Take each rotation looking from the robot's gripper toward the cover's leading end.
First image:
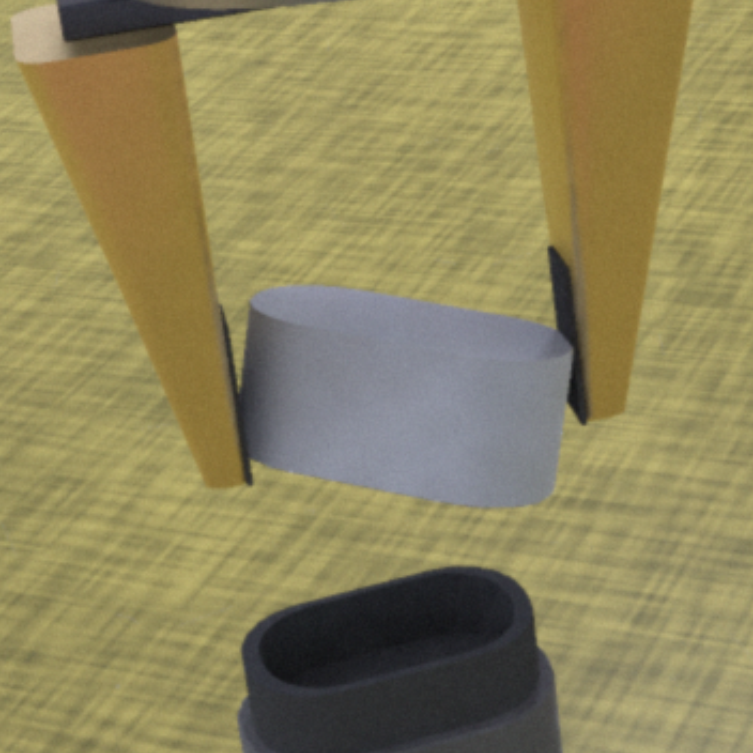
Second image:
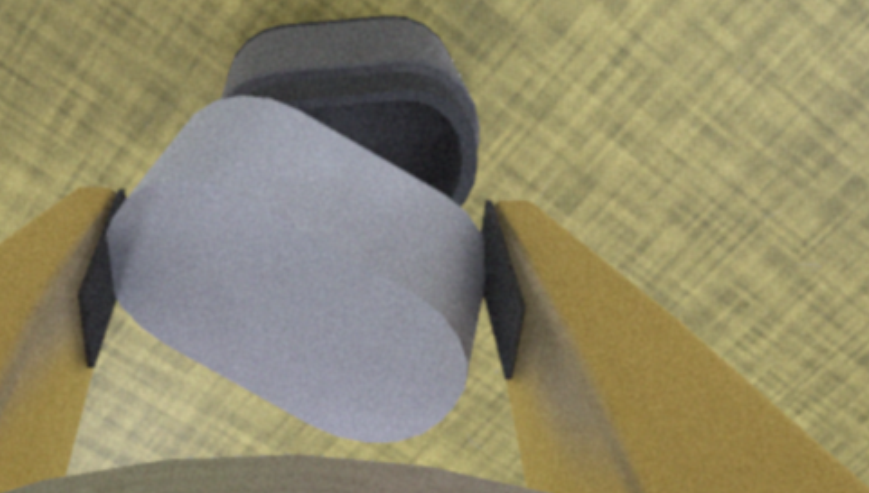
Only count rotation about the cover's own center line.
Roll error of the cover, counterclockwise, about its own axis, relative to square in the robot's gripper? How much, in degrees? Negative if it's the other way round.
-24.0

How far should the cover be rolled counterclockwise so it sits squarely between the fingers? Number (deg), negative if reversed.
+24.0
